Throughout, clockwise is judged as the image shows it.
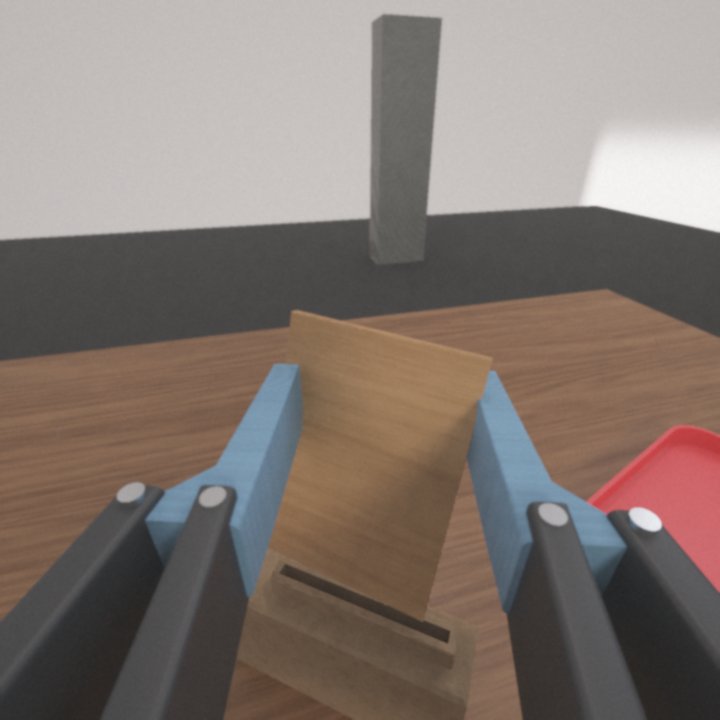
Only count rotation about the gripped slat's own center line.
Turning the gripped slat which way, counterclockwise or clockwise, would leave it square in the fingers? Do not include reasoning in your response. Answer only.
Counterclockwise

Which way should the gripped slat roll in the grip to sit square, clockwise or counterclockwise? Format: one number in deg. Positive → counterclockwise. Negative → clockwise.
+19
